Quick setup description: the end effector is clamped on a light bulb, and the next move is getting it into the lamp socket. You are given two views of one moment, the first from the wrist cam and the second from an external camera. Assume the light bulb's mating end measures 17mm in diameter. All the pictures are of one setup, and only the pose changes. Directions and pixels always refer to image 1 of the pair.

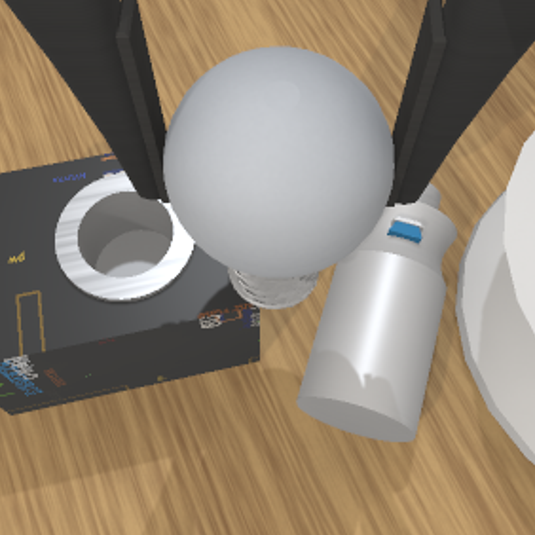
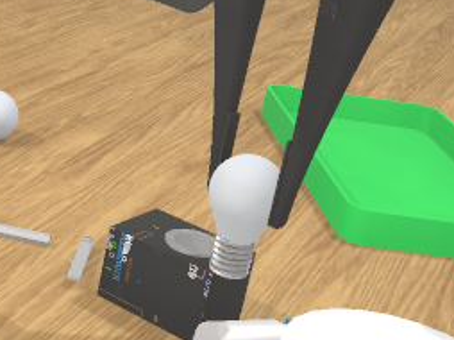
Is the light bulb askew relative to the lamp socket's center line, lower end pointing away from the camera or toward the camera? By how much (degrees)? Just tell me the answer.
0.0°
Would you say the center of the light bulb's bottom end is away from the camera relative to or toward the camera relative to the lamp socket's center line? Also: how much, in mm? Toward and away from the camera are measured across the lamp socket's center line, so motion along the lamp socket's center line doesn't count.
toward, 12.1 mm

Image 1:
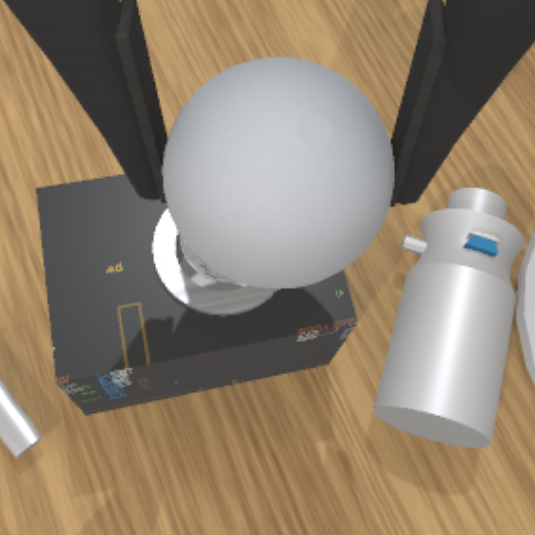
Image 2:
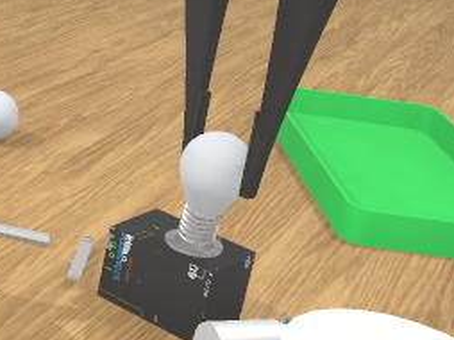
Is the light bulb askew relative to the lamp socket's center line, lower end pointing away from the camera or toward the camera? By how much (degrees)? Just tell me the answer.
away, 6.8°
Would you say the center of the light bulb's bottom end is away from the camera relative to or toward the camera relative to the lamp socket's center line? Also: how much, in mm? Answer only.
away, 0.1 mm

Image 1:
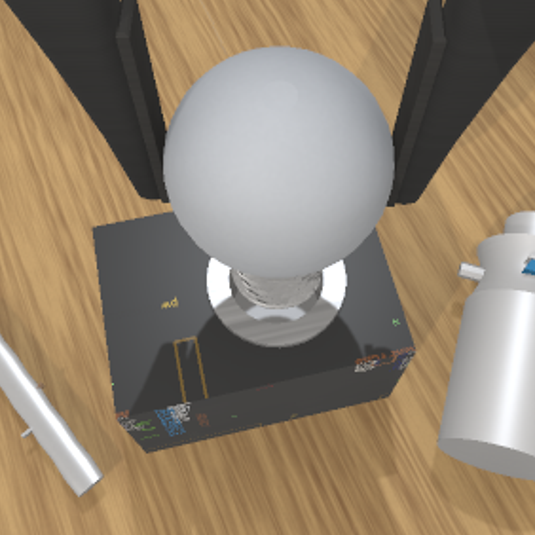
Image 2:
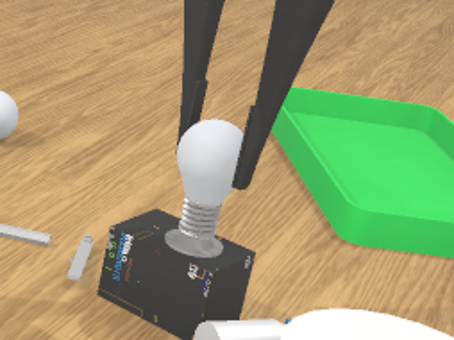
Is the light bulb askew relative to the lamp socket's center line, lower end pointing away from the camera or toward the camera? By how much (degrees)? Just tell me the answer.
0.0°
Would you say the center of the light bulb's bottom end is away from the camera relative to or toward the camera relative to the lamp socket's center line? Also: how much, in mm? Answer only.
0.0 mm

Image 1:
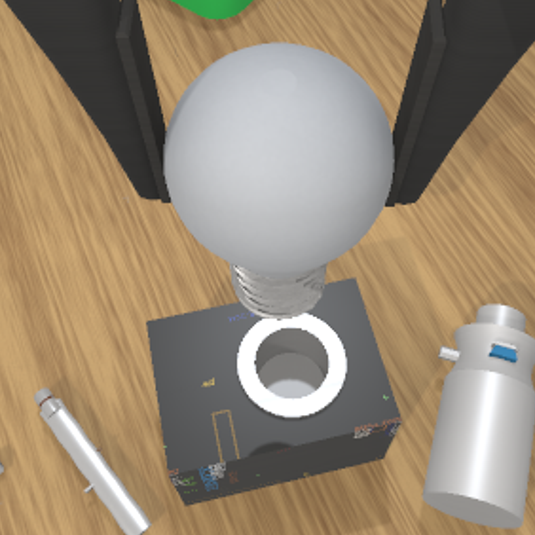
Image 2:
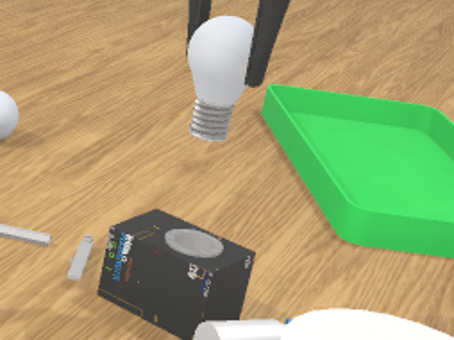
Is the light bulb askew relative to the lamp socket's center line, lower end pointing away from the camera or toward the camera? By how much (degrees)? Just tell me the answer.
0.0°
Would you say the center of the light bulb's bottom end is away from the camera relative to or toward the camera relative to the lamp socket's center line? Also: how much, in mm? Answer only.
toward, 3.1 mm

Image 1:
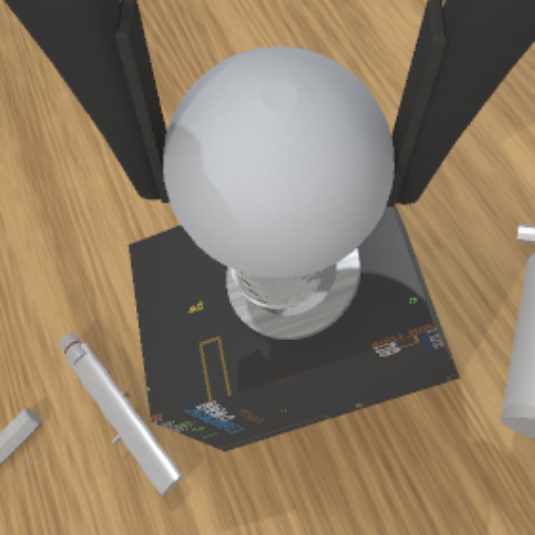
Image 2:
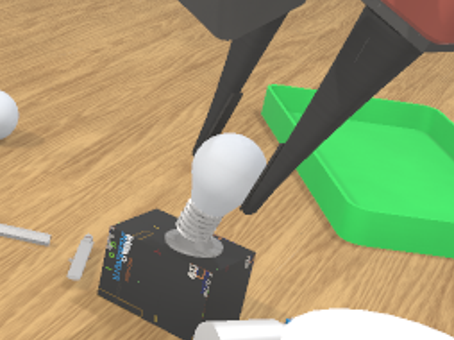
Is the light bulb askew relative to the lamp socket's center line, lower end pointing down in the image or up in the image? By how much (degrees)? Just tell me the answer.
down, 0.3°
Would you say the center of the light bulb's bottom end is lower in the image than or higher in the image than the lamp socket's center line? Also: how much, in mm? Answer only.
lower, 1.2 mm
